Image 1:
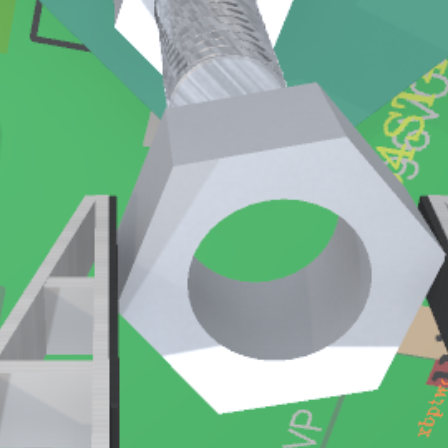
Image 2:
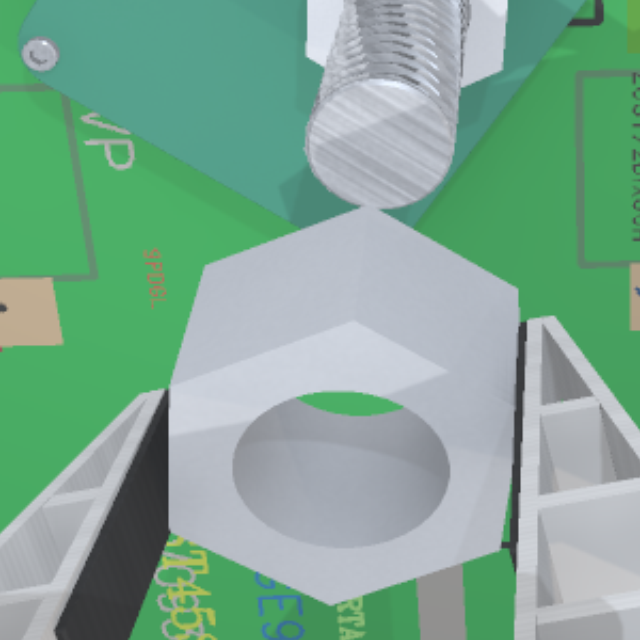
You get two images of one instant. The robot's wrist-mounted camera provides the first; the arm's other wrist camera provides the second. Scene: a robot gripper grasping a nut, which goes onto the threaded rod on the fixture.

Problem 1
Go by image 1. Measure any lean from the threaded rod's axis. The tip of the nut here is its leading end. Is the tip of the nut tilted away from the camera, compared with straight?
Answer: Yes

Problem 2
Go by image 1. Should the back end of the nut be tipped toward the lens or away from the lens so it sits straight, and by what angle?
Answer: Away from the lens, 5°

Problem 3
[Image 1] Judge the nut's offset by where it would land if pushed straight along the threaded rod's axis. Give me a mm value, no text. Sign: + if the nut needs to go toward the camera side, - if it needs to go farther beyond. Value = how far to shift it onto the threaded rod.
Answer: -4

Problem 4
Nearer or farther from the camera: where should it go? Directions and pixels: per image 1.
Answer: farther
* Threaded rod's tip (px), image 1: (229, 111)
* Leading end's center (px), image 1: (258, 211)
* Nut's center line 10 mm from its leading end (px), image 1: (270, 250)
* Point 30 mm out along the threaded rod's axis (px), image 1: (253, 215)
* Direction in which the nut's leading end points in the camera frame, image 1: [0.00, -0.33, 0.94]
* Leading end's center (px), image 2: (357, 344)
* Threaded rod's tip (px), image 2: (379, 147)
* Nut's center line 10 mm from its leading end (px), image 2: (348, 415)
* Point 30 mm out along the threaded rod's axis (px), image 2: (351, 284)
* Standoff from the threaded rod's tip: 35 mm
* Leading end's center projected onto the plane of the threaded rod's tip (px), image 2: (389, 173)
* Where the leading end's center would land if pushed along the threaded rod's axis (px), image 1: (228, 88)

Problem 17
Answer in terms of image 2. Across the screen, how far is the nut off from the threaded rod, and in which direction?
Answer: 2 mm to the right

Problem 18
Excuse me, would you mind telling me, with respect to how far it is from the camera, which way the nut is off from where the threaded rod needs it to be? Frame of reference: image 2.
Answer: Too far from the camera

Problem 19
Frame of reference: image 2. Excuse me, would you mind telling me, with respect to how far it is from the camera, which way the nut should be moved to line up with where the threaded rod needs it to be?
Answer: Nearer the camera
